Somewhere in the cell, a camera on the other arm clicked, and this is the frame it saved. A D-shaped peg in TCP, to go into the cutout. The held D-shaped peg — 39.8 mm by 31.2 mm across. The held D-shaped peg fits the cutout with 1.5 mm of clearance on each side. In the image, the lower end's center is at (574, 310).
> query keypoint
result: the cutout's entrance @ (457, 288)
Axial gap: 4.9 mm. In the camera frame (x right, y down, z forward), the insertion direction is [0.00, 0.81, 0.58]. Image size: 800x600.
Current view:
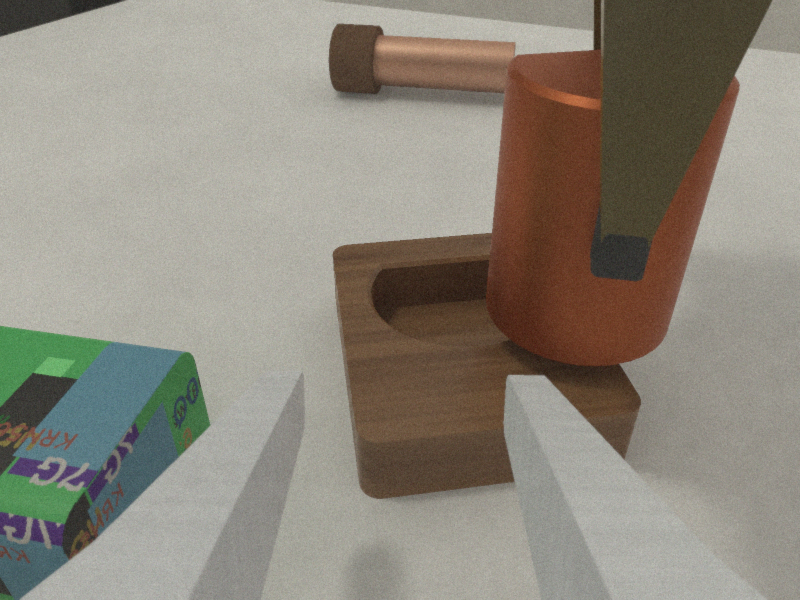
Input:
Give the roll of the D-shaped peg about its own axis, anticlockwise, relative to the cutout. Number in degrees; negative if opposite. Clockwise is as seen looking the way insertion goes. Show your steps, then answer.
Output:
Across its lower end, its midline runs from (495, 320) to (650, 300)
Matched to the cutout, that would run from (494, 318) to (652, 302)
So it's rolled about 2° anticlockwise
Answer: 2

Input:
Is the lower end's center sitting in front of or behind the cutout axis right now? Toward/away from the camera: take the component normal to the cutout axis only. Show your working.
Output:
Lower end at (574, 310), cutout at (457, 288)
Gap along the axis ≈ 4.9 mm
Pushed straight in, it lands at (571, 327)
Its miss has a component of 25.0 px toward the viewer
Scale that way ≈ 2.49 px/mm
Offset = 25.0 / 2.49 = 10.0 mm
Answer: In front
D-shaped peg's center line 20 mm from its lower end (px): (588, 233)
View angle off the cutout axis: 55°
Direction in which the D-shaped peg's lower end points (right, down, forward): [0.00, 0.81, 0.58]
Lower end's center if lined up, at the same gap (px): (458, 271)
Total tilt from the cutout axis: 0°
